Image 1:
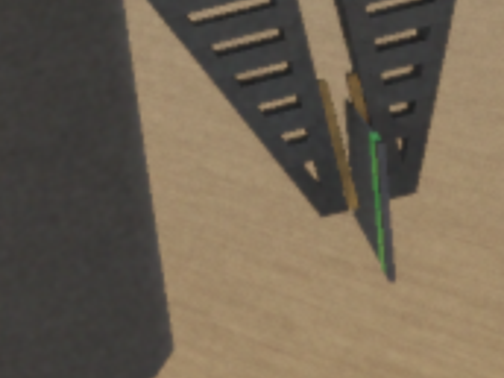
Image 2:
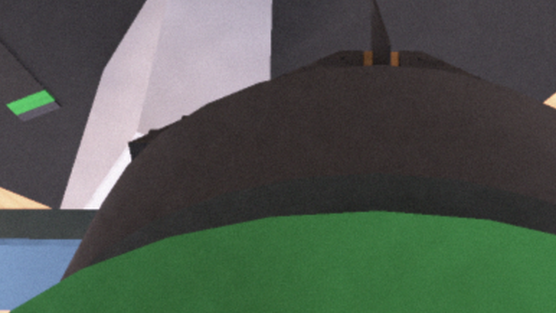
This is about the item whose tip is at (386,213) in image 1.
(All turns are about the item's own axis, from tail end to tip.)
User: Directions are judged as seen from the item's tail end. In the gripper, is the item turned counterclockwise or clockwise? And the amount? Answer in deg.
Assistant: Counterclockwise, 9°

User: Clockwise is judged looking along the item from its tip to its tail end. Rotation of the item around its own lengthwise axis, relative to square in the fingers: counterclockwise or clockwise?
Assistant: Clockwise
